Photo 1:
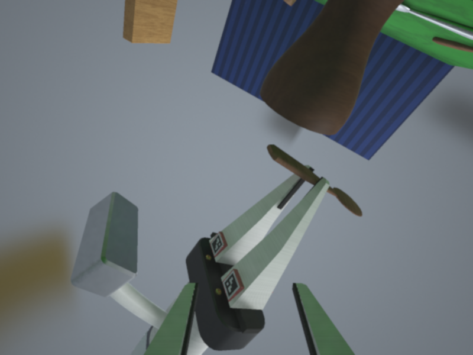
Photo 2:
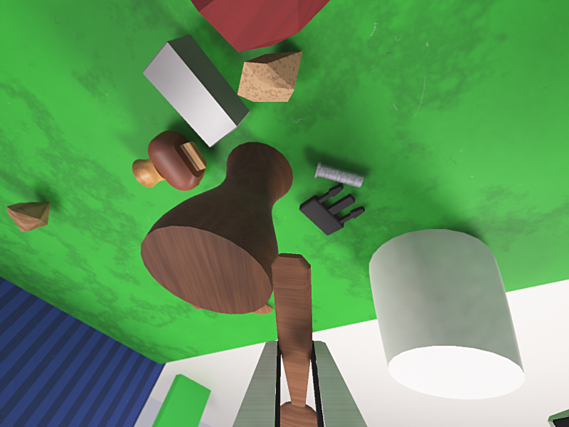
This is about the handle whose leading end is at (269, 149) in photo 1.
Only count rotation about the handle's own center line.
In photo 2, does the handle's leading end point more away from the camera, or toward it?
Toward
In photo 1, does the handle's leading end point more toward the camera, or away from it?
Toward
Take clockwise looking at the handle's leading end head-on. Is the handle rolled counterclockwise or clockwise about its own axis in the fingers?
Clockwise
